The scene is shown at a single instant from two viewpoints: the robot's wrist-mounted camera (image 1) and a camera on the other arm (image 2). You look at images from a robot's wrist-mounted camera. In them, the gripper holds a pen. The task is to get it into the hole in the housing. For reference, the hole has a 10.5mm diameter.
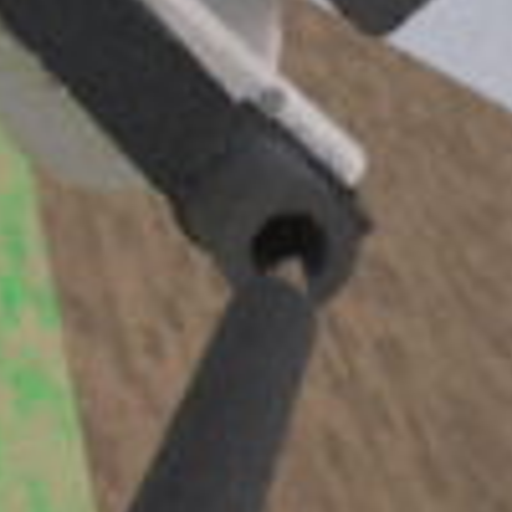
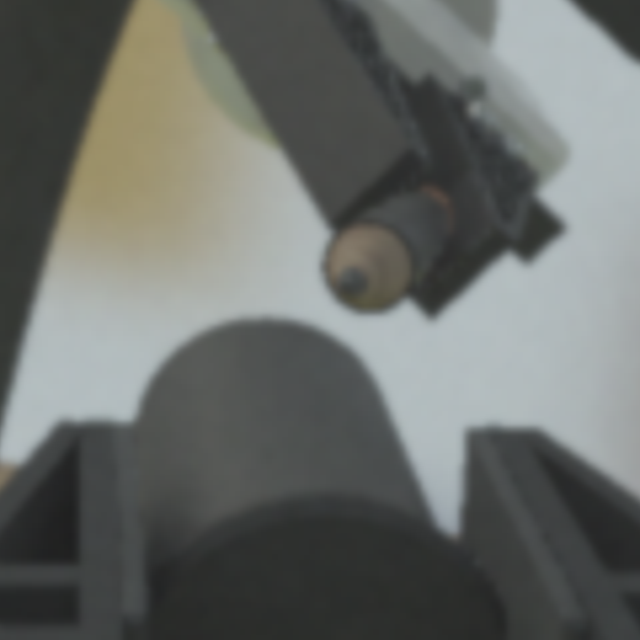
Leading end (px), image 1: [295, 258]
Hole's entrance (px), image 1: [289, 250]
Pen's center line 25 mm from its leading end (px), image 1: [265, 334]
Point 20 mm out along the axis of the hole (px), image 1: [332, 302]
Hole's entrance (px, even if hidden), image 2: [261, 438]
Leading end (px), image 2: [345, 288]
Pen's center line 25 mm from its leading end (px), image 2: [372, 264]
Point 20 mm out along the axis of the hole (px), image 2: [236, 330]
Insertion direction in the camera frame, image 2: [0.01, 0.18, -0.98]
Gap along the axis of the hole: 27 mm
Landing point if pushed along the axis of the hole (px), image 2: [404, 422]
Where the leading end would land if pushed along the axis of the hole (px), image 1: [242, 194]
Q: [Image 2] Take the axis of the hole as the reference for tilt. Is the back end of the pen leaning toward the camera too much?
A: No
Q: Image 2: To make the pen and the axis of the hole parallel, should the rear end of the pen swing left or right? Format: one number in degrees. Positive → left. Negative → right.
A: 10
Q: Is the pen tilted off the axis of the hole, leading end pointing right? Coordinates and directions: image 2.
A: No
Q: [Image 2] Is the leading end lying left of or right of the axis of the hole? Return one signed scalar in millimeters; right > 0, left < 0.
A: 10
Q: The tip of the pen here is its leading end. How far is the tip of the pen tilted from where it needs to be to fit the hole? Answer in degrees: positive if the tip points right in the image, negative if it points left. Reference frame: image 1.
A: +21°
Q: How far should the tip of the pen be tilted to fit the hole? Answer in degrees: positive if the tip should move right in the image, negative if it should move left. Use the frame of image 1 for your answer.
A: -21°
